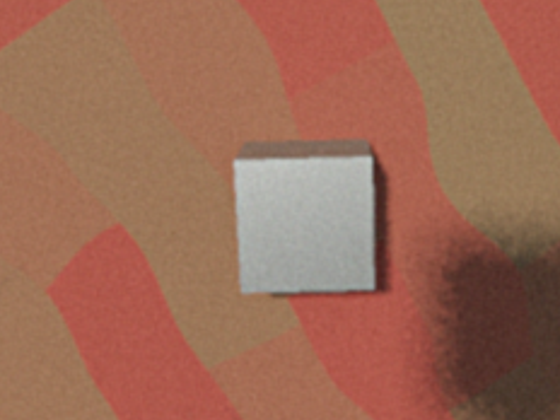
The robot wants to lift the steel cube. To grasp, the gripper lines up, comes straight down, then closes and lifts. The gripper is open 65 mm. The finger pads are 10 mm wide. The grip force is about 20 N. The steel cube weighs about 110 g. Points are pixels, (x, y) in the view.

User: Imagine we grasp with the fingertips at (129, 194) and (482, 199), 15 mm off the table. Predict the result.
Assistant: It's held firmly, and lifts cleanly.
